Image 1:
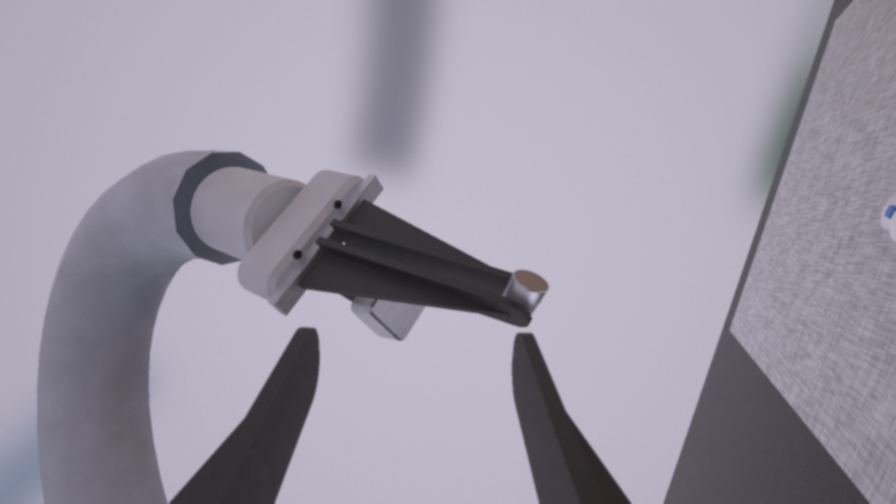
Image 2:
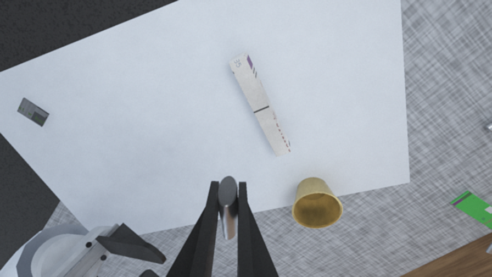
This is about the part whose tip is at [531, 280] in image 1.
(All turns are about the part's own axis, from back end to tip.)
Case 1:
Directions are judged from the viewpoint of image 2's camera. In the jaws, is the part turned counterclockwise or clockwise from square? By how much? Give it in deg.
4.4° clockwise

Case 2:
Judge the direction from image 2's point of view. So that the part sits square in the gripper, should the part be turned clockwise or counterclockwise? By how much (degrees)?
4.4° counterclockwise
